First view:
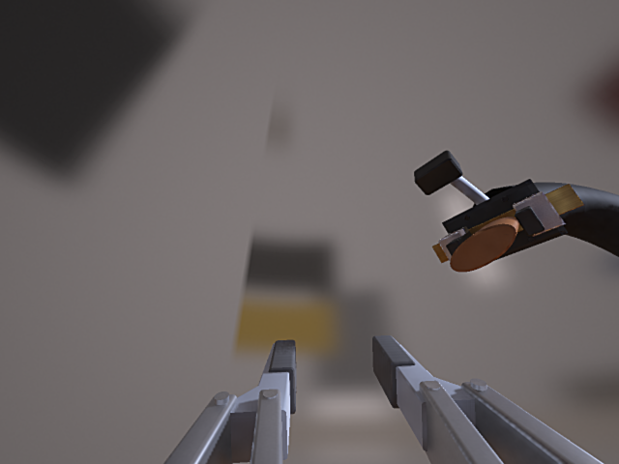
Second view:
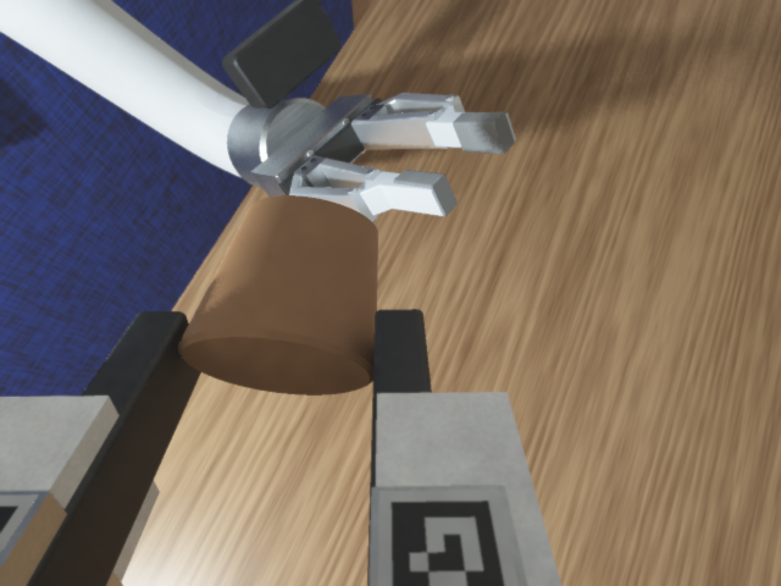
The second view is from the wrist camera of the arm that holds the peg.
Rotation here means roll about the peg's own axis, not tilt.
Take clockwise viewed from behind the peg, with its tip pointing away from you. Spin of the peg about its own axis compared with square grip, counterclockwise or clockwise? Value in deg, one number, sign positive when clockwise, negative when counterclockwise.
12
